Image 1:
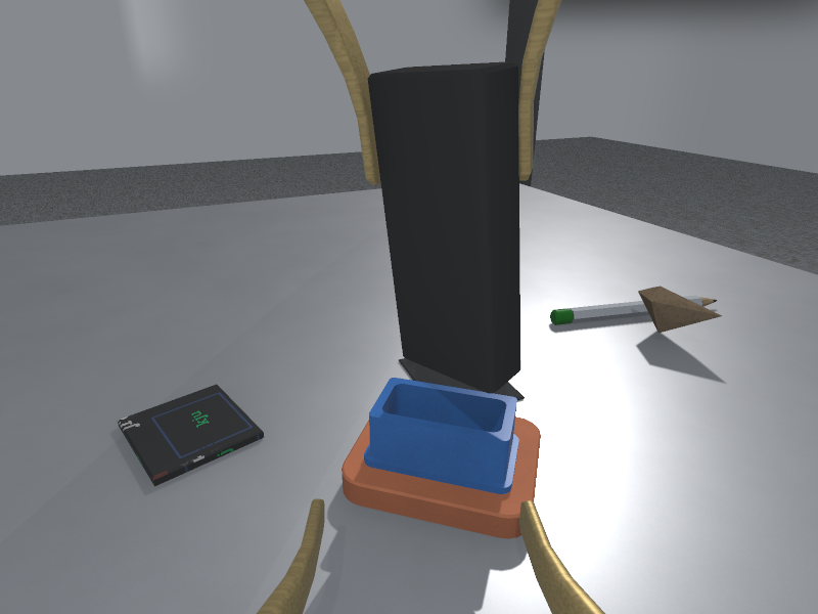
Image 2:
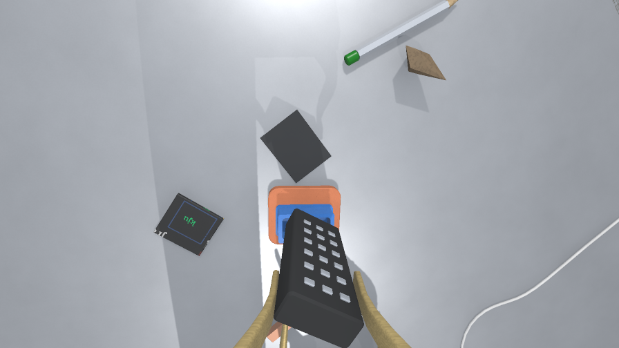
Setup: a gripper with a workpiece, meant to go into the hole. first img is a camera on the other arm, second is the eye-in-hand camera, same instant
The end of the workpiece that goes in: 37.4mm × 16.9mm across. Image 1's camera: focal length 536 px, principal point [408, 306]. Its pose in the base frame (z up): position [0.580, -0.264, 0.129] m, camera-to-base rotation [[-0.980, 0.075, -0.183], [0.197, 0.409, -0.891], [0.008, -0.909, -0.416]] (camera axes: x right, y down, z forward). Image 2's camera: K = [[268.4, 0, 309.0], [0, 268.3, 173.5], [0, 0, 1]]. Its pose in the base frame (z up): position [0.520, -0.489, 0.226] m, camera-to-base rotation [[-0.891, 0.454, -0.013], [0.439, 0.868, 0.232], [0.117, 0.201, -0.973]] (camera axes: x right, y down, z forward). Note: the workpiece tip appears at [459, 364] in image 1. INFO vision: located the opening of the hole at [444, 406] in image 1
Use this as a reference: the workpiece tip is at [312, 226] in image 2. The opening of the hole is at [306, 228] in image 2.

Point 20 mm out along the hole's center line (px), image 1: [447, 352]
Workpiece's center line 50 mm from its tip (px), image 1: [449, 215]
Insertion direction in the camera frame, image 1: [-0.01, 0.91, 0.42]
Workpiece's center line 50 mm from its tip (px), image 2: [315, 268]
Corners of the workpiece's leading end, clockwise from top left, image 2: [296, 208], [337, 228], [328, 244], [286, 224]
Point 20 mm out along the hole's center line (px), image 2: [309, 239]
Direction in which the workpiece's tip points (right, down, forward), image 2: [-0.02, -0.28, 0.96]
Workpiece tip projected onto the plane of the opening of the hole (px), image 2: [310, 220]
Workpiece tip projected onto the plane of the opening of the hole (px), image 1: [457, 396]
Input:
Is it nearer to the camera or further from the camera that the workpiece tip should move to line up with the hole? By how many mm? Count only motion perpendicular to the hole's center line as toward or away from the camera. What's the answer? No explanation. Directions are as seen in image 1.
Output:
Nearer, 5.8 mm
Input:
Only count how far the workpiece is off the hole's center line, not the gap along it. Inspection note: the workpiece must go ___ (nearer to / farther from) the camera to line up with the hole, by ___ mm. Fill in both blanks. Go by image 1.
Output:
Nearer to, 5.8 mm
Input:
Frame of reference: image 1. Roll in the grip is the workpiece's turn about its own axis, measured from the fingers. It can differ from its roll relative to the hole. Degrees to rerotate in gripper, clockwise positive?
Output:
-27°
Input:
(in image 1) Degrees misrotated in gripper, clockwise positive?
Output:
+27°
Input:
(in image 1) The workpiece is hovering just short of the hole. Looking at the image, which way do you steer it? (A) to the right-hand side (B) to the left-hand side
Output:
B
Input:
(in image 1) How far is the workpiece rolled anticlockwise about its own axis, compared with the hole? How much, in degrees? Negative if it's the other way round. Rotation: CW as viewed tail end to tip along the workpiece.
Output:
-27
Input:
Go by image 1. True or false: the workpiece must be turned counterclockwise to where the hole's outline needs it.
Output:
True
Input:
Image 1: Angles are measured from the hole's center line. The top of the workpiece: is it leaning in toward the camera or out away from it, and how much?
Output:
In toward the camera, 3 degrees
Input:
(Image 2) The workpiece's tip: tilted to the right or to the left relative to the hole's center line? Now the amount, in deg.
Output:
Right, 6°
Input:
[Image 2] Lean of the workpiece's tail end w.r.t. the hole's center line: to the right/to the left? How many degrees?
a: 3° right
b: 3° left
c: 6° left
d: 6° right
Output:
c
